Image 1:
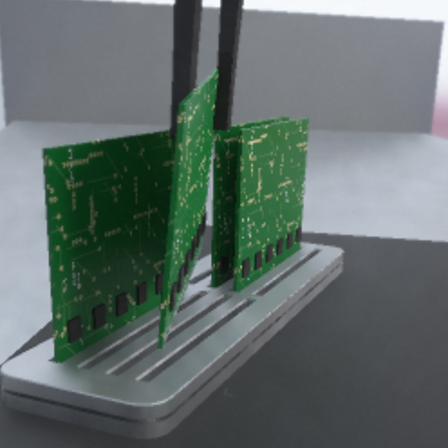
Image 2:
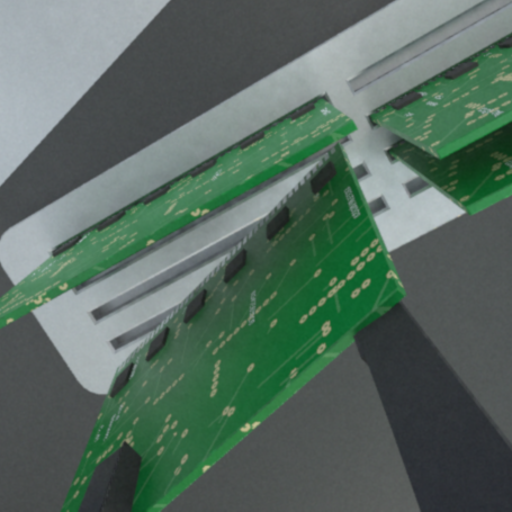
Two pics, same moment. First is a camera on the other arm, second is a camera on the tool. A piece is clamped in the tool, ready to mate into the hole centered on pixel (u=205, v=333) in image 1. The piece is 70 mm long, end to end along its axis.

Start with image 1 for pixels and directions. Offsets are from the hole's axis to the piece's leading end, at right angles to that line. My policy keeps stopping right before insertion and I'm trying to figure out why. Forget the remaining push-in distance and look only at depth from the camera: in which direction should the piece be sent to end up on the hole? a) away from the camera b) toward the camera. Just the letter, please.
b

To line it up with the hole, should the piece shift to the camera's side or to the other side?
the camera's side

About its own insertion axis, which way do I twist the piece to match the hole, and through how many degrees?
Clockwise, through 18 degrees.

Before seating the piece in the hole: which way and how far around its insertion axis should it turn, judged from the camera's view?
clockwise 18°

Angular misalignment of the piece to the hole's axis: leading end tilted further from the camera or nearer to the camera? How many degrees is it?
6° further

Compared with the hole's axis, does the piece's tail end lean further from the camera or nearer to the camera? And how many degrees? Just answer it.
6° nearer

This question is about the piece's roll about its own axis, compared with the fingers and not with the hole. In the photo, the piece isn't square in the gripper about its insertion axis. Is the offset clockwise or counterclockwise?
Counterclockwise

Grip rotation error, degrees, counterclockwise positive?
+8°

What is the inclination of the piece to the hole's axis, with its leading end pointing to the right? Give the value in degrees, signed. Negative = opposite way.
-5
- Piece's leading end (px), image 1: [182, 292]
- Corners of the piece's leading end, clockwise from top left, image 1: [196, 252], [200, 253], [163, 346], [158, 345]
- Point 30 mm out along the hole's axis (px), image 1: [206, 248]
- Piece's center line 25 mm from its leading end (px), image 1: [189, 223]
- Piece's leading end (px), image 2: [221, 265]
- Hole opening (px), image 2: [241, 277]
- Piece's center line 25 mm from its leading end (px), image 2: [211, 318]
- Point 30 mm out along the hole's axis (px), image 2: [233, 322]
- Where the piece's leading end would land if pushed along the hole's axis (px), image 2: [225, 250]
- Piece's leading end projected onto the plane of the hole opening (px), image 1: [182, 329]
